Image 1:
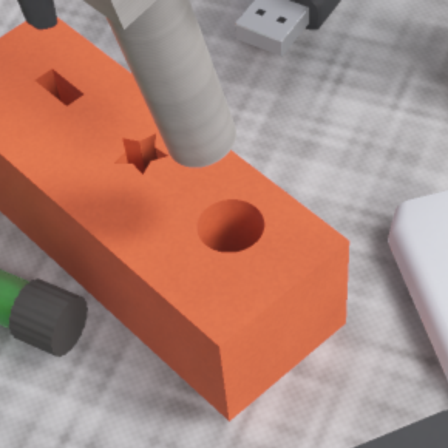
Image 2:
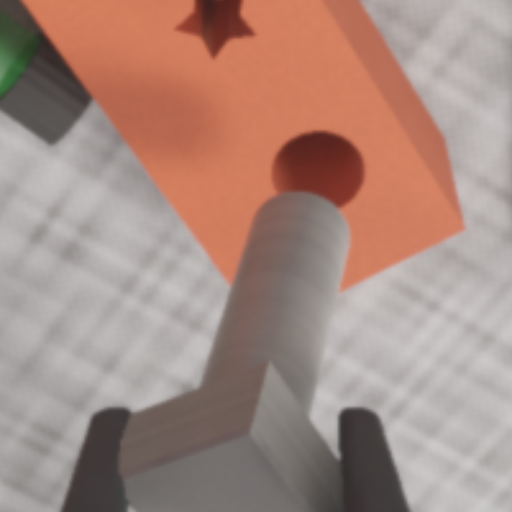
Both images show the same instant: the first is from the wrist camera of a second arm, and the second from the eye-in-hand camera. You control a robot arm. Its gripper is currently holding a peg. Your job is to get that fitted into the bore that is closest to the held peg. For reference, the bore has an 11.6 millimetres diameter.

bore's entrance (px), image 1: (230, 225)
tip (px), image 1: (201, 138)
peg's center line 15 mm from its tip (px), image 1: (175, 75)
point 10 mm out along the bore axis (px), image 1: (226, 187)
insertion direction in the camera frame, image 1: [0.07, 0.52, 0.85]
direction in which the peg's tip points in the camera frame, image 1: [0.23, 0.43, 0.87]
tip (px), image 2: (300, 234)
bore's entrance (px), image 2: (318, 172)
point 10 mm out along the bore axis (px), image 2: (321, 213)
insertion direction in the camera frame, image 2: [0.00, -0.51, 0.86]
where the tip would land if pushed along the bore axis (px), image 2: (294, 153)
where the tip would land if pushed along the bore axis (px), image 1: (211, 216)

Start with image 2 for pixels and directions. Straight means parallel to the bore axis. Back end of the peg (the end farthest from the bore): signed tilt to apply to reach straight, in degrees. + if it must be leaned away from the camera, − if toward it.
-2°

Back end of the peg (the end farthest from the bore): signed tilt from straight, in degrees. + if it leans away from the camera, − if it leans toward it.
2°

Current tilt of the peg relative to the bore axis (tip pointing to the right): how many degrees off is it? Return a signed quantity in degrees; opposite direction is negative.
11

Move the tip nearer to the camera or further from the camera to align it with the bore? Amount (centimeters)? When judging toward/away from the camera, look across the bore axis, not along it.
further, 0.30 cm

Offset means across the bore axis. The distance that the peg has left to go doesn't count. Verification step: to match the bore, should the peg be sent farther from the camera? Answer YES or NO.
YES
